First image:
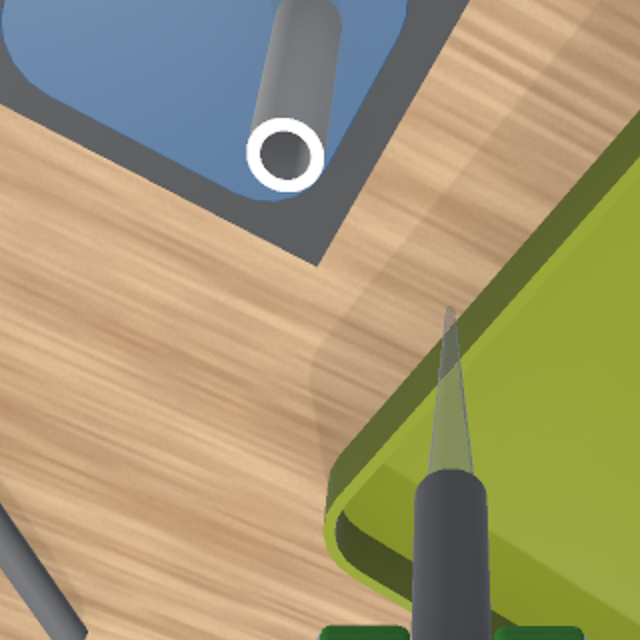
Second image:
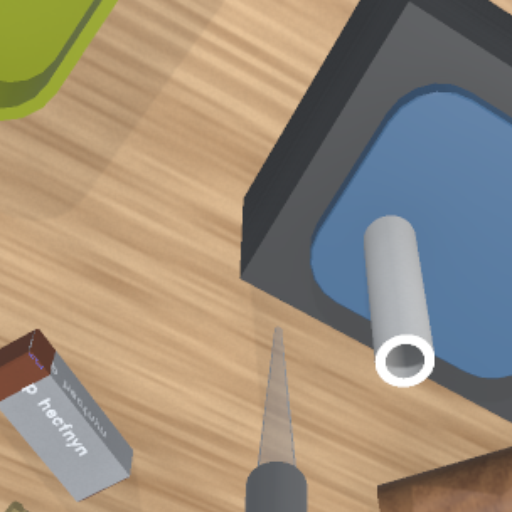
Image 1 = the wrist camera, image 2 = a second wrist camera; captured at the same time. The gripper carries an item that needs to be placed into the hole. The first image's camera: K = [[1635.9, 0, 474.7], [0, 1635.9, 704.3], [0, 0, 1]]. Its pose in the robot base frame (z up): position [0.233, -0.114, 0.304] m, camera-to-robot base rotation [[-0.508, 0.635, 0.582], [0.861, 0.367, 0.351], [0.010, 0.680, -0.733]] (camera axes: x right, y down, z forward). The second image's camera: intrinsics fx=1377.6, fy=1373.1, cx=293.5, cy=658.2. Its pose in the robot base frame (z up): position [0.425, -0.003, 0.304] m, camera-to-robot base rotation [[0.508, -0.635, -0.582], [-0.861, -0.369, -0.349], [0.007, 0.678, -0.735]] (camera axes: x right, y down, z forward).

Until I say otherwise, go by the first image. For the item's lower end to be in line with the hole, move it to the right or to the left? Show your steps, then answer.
Leading end at [450, 310], hole at [285, 155]
Gap along the axis ≈ 15.3 mm
Pushed straight in, it lands at [450, 255]
Its miss has a component of 172.5 px to the right
Scale that way ≈ 7.25 px/mm
Offset = 172.5 / 7.25 = 23.8 mm
Answer: Left

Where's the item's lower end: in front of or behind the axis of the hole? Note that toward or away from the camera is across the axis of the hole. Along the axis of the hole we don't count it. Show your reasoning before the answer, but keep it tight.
The first image: leading end at [450, 310], hole at [285, 155]
The second image: leading end at [278, 329], hole at [405, 361]
Let g be the gap along the axis, d the offset away from the first image's camera, and s the offset to the right in the first image
s ≈ 23.8 mm
In the first image it looks 14.7 mm out along the axis: 0.42 g + 0.9 d - 0.11 s = 14.7
In the second image it looks -7.8 mm out along the axis: 0.51 g - 0.82 d - 0.24 s = -7.8
Solving: g = 15.3 mm, d = 12.1 mm
Answer: Behind
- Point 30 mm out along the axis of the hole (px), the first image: [266, 262]
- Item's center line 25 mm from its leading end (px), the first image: [450, 412]
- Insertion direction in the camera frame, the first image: [-0.01, -0.68, 0.73]
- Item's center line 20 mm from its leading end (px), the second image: [277, 396]
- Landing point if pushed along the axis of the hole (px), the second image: [278, 284]
